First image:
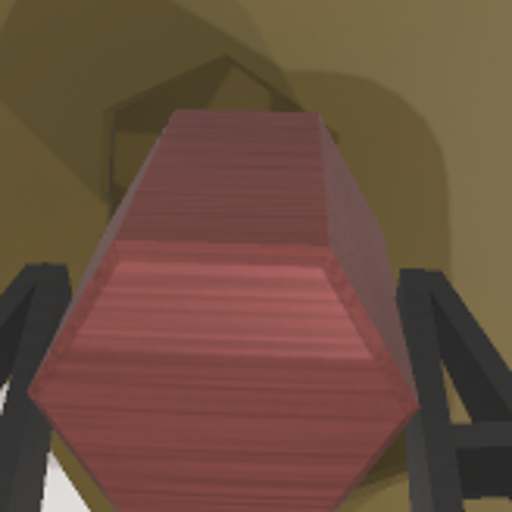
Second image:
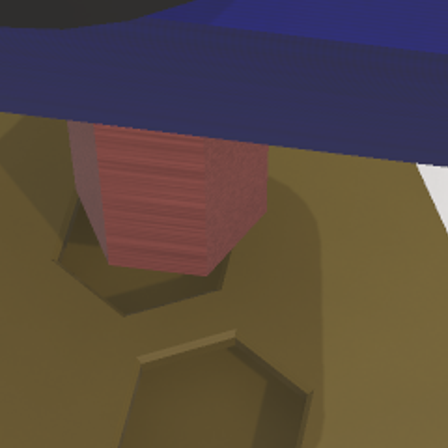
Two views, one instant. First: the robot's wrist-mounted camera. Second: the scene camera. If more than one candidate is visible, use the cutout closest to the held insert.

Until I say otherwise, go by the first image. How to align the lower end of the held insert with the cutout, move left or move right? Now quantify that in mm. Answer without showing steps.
left, 5.0 mm
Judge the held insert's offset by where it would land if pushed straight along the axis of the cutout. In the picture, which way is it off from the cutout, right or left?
right
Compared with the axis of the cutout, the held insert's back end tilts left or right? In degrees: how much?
right, 1°
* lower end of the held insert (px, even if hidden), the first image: x=245, y=222
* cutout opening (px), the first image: x=214, y=185
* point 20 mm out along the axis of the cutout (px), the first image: x=197, y=242
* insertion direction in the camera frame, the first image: [0.05, -0.38, 0.93]
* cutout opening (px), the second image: x=147, y=232
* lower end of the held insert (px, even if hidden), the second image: x=171, y=204
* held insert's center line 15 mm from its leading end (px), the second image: x=168, y=154
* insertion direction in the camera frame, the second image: [-0.01, 0.54, 0.84]
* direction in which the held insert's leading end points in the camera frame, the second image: [-0.03, 0.53, 0.85]
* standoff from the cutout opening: 11.1 mm
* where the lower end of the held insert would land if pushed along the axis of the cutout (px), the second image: x=174, y=239
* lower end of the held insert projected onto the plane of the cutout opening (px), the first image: x=251, y=192
